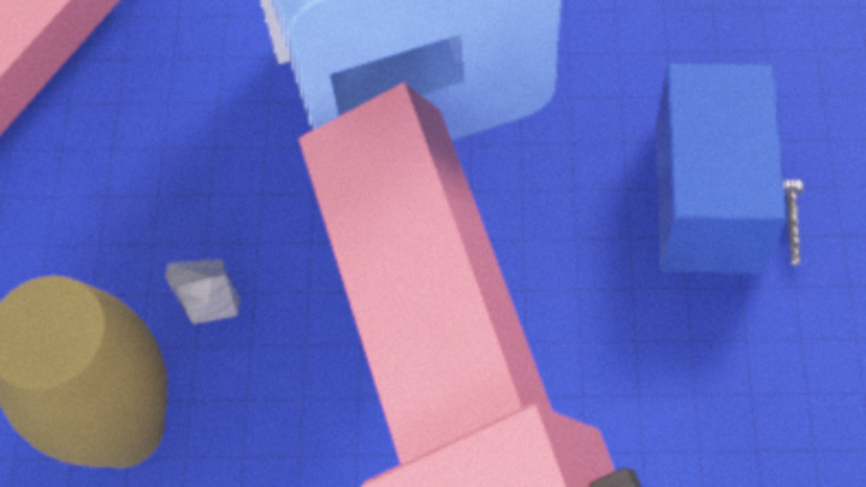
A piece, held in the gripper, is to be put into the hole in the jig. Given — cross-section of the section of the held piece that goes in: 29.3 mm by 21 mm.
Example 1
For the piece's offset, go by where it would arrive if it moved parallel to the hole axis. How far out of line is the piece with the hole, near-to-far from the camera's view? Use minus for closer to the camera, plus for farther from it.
+12.1 mm
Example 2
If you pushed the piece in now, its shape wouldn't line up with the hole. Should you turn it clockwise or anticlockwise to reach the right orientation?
Turn it clockwise.
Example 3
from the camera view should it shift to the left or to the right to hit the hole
to the right
